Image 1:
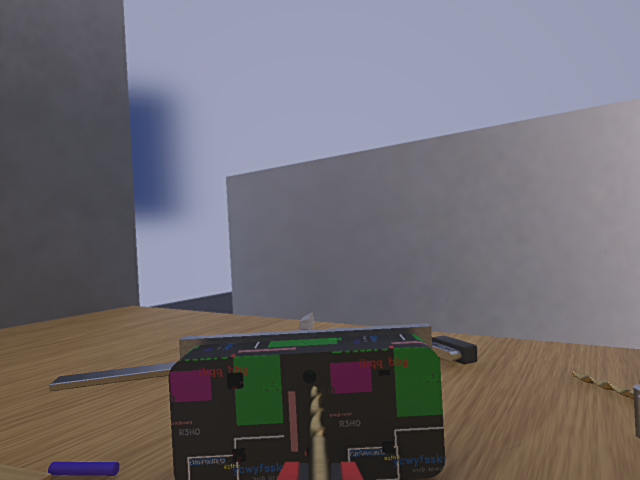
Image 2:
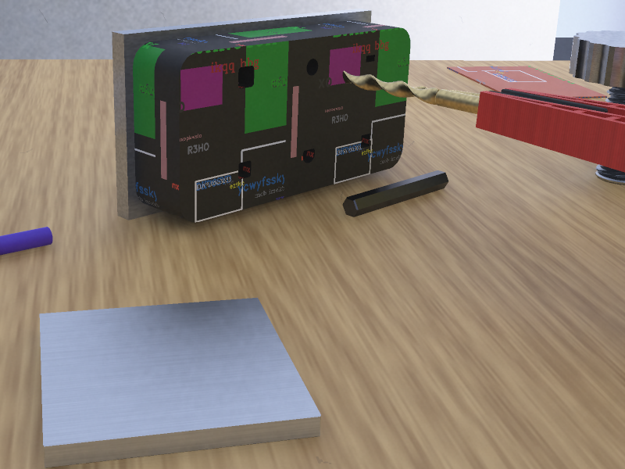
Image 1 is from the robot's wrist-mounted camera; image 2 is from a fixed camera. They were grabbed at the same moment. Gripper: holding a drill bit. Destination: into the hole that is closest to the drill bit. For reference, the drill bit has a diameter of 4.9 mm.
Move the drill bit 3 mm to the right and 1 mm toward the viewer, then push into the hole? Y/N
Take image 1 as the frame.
No. That move goes the wrong way. Shift the drill bit 3 mm to the left and 1 mm toward the viewer. Then slide it straight in.
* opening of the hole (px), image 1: [309, 376]
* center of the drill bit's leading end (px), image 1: [317, 392]
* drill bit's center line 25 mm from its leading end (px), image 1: [318, 425]
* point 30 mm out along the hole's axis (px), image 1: [307, 410]
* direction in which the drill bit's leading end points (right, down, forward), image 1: [-0.02, -0.01, 1.00]
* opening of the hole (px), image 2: [312, 67]
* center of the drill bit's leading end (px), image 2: [345, 77]
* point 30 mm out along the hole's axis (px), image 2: [386, 82]
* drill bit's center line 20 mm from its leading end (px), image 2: [396, 88]
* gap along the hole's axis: 12 mm
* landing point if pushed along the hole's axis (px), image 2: [318, 71]
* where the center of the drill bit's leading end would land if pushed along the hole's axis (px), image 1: [317, 380]
